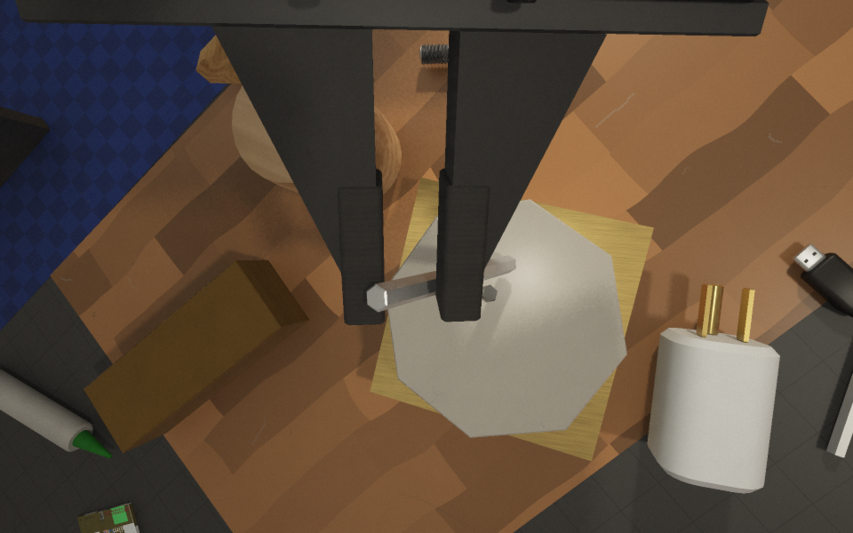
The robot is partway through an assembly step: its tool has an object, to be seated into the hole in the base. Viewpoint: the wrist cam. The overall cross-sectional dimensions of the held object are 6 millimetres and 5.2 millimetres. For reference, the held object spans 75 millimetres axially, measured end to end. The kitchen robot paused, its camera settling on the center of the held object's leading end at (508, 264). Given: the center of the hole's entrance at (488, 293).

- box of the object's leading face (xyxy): [501, 255, 516, 272]
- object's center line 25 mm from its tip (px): (477, 272)
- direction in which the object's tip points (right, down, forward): [0.51, -0.10, 0.86]
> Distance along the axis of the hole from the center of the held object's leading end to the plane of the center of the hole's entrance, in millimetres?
Can't tell exactly from nearly end-on: roughly 1 to 20 mm. A look from the side would settle it.
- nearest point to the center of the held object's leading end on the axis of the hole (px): (486, 294)
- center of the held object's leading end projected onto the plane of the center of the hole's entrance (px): (509, 263)
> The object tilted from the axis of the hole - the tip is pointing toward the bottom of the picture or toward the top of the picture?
up
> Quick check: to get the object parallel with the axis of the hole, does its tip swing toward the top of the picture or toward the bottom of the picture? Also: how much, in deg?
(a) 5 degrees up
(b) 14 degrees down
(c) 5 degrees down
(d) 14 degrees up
c
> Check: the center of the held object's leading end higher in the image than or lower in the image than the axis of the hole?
higher
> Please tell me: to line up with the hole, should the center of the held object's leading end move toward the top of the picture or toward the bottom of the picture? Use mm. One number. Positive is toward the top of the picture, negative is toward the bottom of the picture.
-10.3
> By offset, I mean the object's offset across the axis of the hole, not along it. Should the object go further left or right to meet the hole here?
left
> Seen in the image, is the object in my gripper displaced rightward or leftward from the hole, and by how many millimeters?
Rightward, 7.3 mm
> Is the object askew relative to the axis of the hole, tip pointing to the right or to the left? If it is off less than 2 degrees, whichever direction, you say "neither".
right
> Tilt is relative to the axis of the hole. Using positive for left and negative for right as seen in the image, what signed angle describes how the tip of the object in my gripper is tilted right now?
-18°
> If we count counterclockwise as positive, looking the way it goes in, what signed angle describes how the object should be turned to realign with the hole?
-16°
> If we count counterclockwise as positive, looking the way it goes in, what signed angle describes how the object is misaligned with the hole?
16°
